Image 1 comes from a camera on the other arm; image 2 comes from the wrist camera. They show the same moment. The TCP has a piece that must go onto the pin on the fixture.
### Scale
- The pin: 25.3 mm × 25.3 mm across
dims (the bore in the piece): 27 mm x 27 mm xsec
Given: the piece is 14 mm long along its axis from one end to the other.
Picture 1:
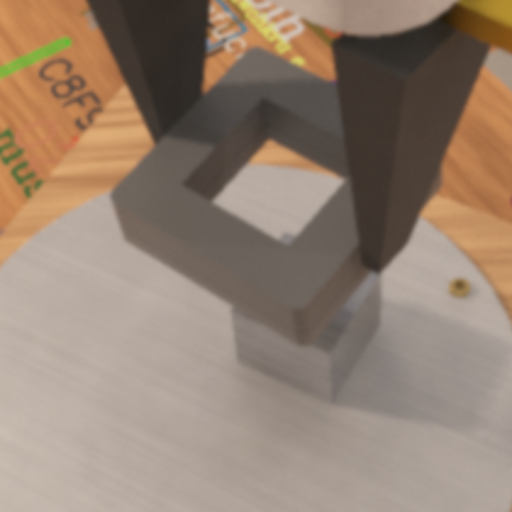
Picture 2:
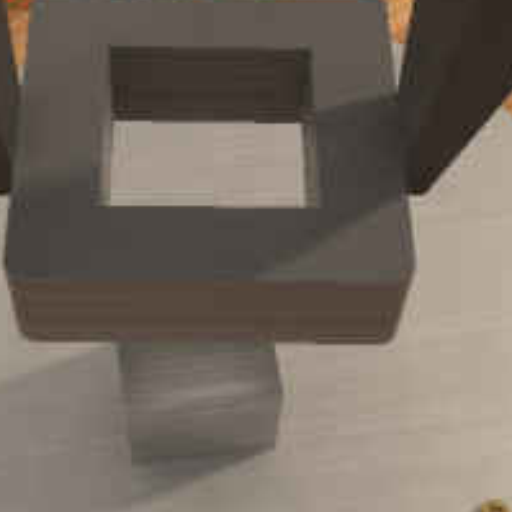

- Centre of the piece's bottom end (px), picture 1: (281, 209)
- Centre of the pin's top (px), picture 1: (306, 290)
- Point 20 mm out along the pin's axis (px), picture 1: (303, 237)
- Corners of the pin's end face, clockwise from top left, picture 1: (284, 231), (381, 271), (329, 354), (230, 310)
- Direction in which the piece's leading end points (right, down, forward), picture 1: [0.14, 0.58, 0.81]
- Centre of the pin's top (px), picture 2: (193, 334)
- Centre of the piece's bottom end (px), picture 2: (207, 195)
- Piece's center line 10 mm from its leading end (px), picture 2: (209, 145)
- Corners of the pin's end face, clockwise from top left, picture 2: (108, 278), (257, 260), (283, 393), (125, 414)
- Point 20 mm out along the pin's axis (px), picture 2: (193, 268)
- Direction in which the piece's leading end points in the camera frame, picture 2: [-0.02, 0.49, 0.87]
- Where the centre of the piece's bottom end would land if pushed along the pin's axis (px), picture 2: (206, 312)
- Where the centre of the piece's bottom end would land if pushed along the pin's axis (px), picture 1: (288, 298)

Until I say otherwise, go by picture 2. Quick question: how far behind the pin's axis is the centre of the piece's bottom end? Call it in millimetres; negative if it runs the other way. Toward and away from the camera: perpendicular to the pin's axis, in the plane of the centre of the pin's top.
4.2

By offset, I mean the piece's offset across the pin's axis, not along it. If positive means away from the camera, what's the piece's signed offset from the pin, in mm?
+4.2 mm

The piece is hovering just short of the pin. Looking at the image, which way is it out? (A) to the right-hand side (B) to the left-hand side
A

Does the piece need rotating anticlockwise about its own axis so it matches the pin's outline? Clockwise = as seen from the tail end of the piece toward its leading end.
Yes

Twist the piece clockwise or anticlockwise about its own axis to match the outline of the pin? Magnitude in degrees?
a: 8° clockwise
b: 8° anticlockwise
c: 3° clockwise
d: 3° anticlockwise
b

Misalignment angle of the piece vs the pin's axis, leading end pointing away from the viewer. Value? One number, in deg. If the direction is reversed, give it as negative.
-4

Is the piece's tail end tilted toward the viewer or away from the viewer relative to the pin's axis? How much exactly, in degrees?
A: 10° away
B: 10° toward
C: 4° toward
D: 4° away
D

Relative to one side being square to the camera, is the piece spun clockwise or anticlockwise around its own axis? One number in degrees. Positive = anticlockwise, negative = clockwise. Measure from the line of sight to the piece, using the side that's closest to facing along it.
1

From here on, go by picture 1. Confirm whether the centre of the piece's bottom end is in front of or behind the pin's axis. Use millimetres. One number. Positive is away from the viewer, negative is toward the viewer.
-1.9

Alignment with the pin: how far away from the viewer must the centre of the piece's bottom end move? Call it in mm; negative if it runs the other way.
1.9
